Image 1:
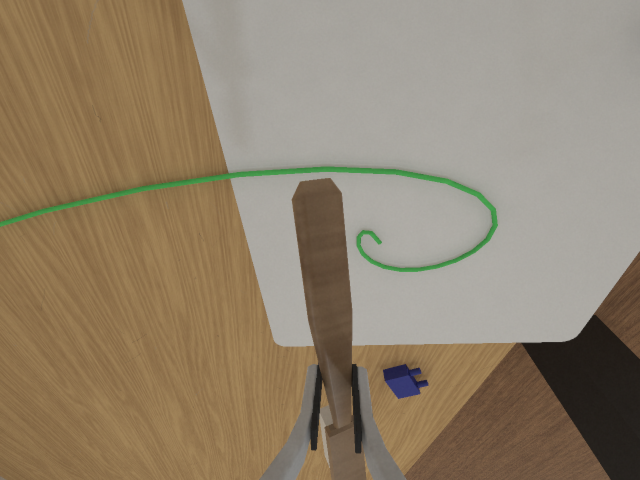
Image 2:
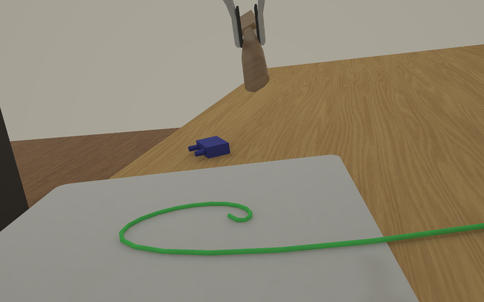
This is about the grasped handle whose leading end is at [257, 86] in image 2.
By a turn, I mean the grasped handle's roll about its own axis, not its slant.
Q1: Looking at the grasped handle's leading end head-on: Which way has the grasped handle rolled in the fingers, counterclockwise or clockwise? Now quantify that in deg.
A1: counterclockwise, 25°
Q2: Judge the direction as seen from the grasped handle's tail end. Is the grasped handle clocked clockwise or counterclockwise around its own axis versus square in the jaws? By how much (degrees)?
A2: clockwise, 25°
